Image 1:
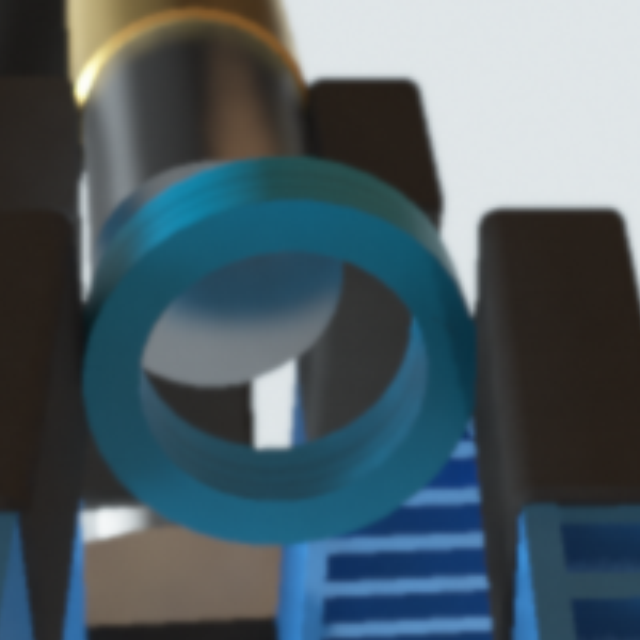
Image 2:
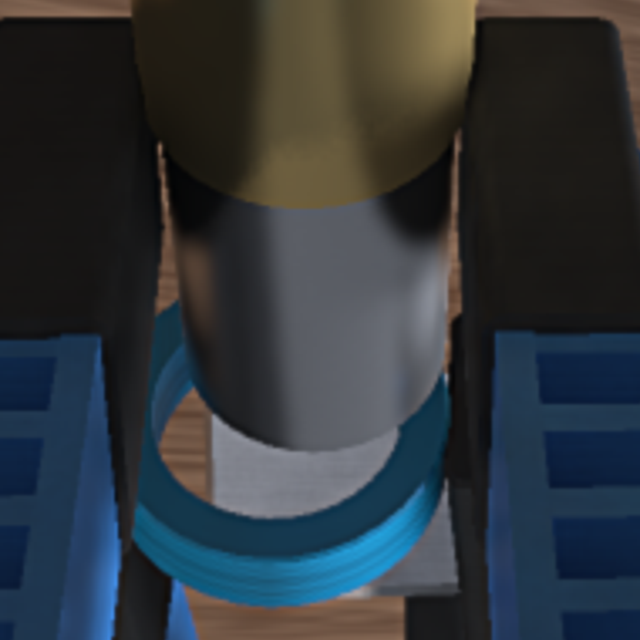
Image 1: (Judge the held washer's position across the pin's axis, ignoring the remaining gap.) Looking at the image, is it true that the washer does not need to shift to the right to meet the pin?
Yes

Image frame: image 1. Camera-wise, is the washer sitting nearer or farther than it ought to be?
nearer

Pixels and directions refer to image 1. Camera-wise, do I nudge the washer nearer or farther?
farther

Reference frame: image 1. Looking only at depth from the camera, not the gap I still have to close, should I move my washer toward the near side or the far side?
Toward the far side.
